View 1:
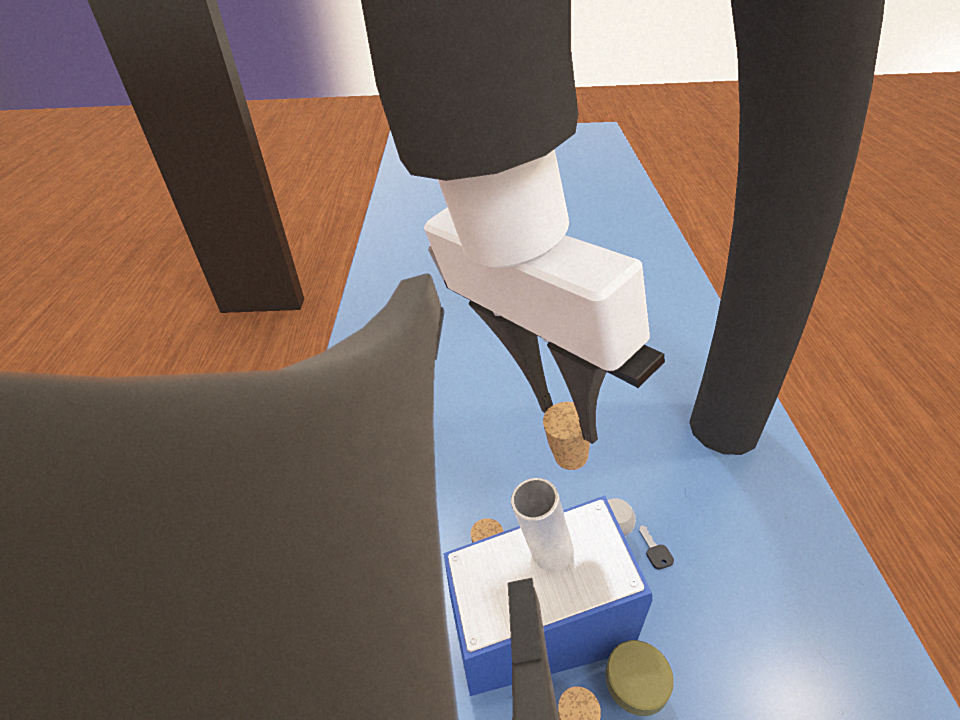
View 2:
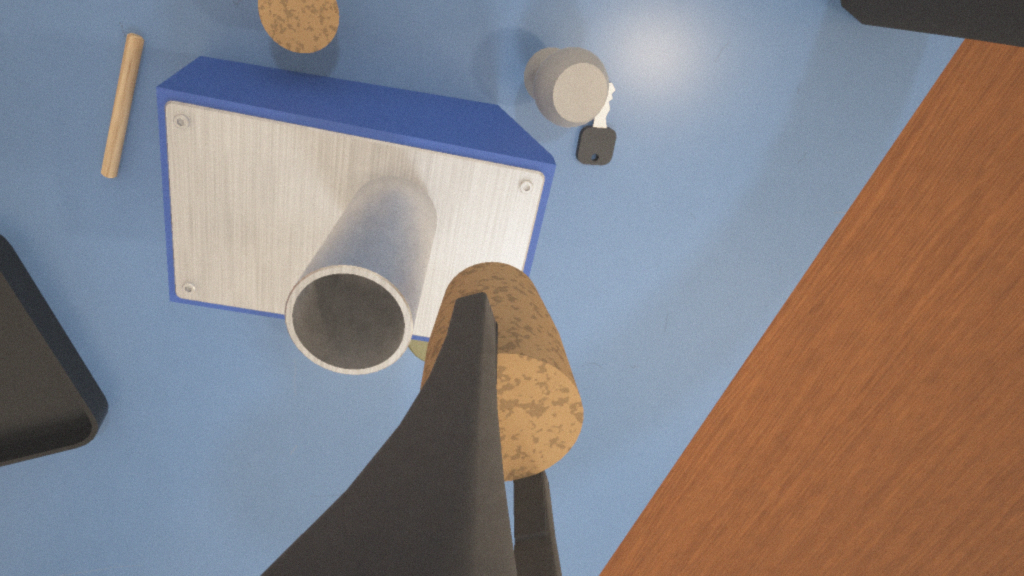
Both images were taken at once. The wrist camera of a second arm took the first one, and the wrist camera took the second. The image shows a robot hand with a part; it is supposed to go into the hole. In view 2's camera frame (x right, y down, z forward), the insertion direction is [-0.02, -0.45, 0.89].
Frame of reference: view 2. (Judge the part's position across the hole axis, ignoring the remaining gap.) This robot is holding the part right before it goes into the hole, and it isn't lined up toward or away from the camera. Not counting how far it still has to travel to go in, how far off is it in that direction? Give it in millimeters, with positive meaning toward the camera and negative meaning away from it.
+16.5 mm

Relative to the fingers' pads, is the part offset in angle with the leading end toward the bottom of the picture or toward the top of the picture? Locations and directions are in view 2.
Up

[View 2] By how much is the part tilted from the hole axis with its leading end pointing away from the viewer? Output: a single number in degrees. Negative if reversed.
-2

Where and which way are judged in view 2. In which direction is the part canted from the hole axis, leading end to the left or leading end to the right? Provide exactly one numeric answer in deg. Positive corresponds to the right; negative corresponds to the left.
-3

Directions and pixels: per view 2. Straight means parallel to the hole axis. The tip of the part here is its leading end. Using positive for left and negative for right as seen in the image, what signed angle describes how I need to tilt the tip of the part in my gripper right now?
-3°

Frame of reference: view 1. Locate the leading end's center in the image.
(571, 455)

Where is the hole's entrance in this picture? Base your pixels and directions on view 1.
(534, 498)

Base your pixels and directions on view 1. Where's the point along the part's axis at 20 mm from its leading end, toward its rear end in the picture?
(568, 436)

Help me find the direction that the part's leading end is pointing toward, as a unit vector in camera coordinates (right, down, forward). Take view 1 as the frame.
[0.20, 0.68, 0.70]

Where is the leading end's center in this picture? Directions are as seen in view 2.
(491, 304)

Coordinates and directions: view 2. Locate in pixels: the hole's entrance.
(348, 323)

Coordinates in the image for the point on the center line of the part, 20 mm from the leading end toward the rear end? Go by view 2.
(495, 360)

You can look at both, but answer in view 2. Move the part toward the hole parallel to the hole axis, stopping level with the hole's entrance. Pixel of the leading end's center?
(491, 289)

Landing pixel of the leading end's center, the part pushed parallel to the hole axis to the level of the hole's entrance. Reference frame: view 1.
(573, 462)
